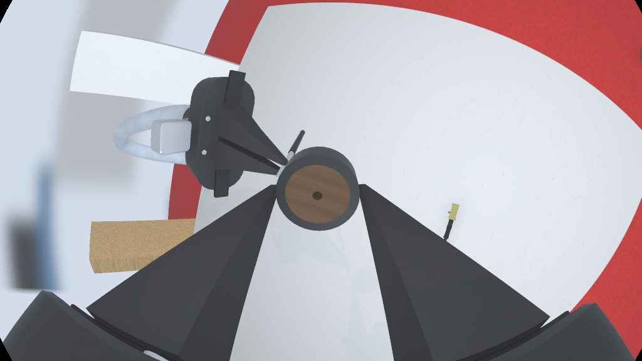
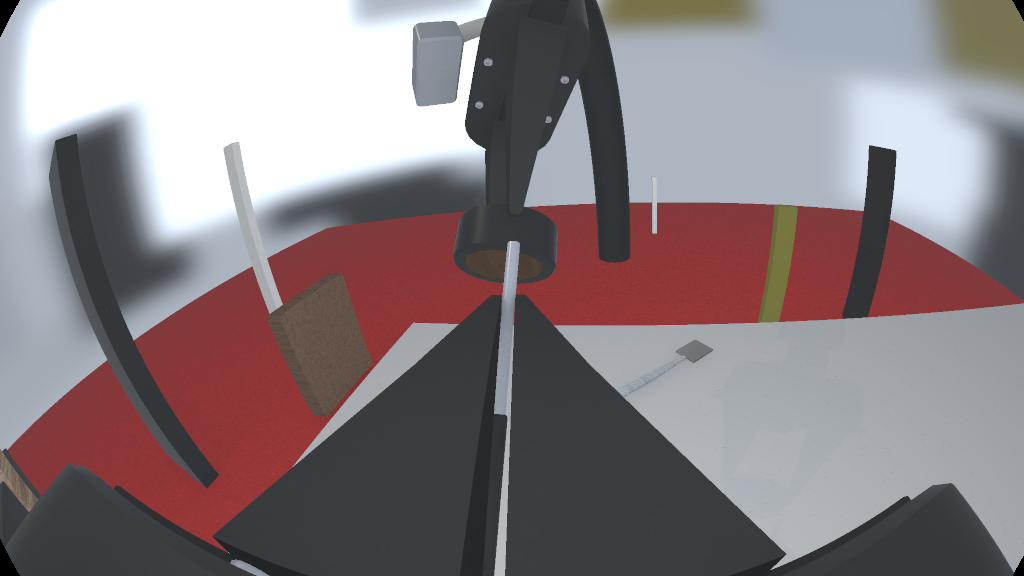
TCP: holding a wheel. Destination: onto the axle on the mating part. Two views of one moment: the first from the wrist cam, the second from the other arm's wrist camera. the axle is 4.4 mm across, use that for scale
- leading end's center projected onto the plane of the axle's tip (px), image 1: (319, 181)
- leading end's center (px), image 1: (319, 182)
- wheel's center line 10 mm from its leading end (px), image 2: (506, 245)

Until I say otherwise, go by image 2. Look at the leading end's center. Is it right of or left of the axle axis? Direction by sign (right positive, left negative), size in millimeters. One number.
-2.9

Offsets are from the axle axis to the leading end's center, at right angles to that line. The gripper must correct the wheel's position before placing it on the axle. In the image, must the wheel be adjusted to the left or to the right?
To the right
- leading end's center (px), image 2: (503, 266)
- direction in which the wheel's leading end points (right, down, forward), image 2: [-0.09, 0.94, -0.32]
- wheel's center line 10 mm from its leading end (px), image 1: (318, 189)
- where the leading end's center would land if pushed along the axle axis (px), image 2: (503, 270)
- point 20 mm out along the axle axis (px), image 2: (518, 197)

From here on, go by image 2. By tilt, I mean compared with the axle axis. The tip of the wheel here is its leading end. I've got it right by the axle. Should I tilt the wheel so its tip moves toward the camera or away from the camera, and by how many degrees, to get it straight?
Tip toward the camera, 2°

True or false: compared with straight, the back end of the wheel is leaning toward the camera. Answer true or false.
true
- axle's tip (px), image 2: (513, 243)

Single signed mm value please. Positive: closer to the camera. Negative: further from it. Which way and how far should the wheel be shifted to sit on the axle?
24.7

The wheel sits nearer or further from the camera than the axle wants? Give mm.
Further, 24.7 mm.
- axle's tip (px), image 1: (277, 180)
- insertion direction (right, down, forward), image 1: [0.01, -0.38, 0.92]
